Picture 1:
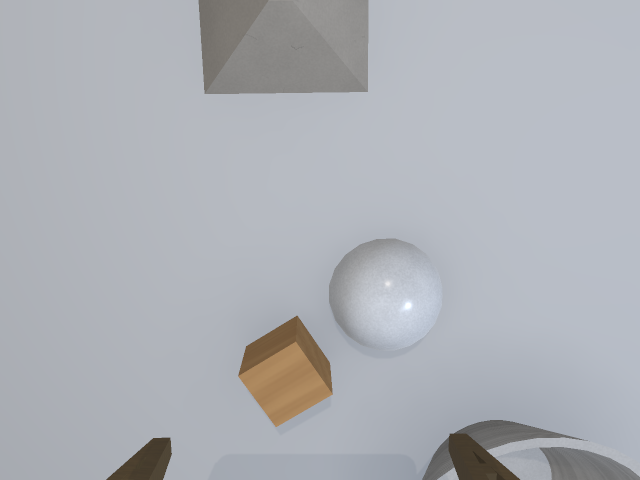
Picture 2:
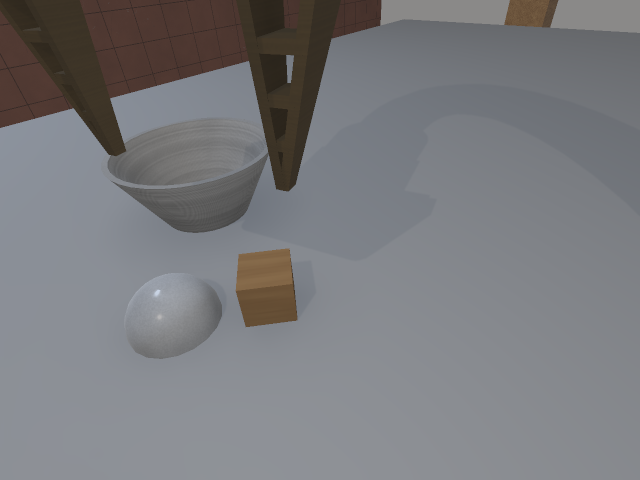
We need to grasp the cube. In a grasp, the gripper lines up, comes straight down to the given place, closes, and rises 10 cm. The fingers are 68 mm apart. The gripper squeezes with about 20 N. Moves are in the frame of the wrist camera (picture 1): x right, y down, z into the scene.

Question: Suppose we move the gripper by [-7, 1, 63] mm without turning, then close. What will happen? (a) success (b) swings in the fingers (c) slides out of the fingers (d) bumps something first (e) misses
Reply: a

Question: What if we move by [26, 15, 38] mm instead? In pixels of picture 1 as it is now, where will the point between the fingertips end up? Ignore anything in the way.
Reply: [395, 443]

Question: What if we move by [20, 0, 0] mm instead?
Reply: [391, 443]

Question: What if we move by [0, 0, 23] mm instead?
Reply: [312, 413]

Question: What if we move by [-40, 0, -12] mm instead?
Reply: [127, 464]

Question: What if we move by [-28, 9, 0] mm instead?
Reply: [196, 479]

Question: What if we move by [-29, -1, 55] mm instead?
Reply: [229, 380]
